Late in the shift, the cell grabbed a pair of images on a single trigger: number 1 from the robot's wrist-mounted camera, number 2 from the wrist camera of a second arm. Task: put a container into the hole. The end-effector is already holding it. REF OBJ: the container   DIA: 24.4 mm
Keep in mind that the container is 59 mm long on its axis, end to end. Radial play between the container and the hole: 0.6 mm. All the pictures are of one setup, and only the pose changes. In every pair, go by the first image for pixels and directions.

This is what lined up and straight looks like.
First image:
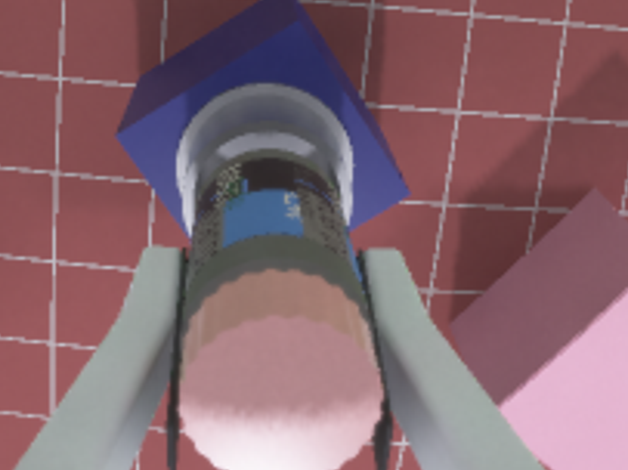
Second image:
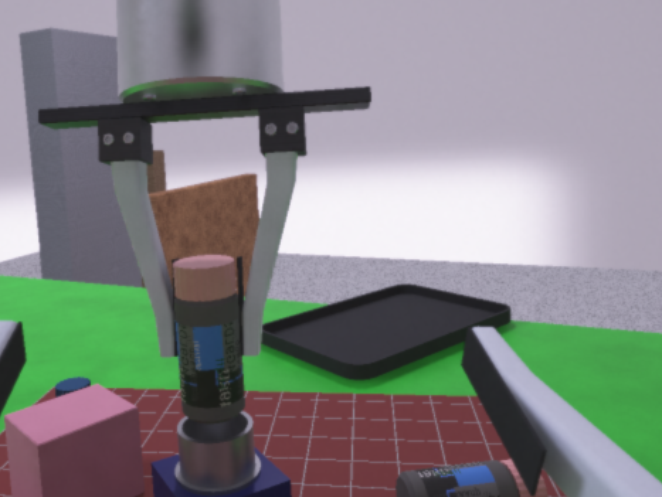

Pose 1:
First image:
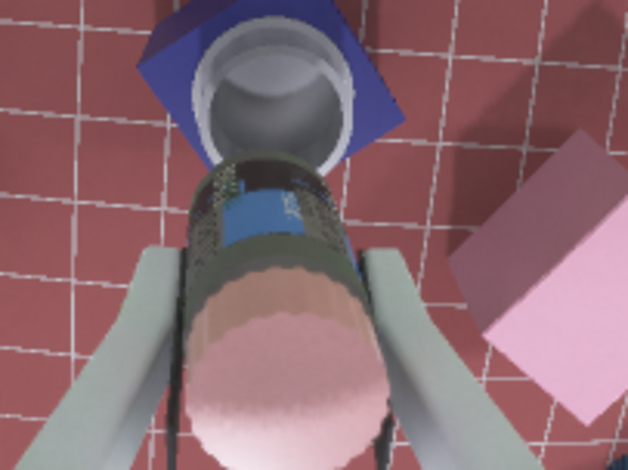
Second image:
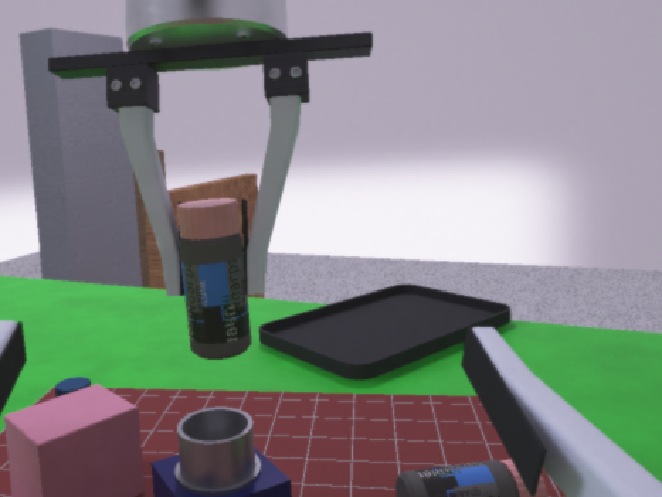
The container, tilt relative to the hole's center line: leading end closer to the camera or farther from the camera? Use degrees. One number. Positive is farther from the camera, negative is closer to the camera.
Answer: 0
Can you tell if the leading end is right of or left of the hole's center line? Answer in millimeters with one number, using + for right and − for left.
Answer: -3.8
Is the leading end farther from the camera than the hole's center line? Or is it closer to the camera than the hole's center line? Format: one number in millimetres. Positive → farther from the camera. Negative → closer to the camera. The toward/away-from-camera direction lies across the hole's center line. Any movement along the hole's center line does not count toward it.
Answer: 8.4
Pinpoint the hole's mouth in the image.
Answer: (275, 120)
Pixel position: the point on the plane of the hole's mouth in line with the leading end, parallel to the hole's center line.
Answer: (259, 163)
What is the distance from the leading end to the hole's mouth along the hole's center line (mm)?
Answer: 26.4 mm

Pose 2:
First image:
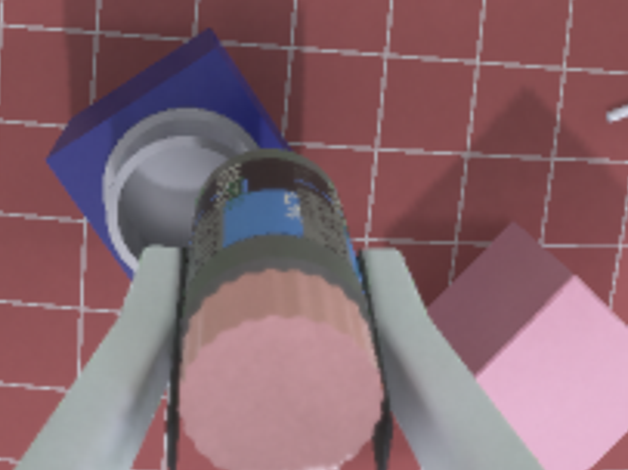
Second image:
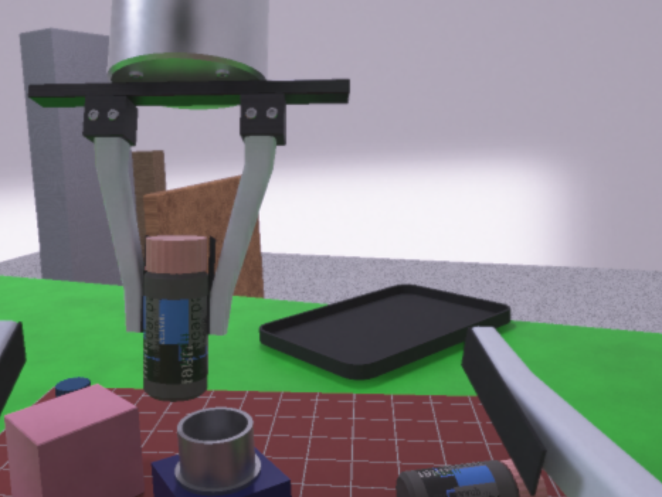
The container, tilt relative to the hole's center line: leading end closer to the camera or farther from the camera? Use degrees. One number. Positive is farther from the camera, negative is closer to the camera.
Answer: -5
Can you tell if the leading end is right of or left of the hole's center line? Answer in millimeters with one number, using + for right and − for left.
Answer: 13.9
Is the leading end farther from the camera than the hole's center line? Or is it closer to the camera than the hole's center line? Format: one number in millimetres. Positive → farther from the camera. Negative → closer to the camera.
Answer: -2.3
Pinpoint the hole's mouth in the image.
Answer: (187, 214)
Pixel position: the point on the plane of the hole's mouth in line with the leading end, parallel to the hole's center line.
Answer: (261, 191)
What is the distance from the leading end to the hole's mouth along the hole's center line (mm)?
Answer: 14.8 mm
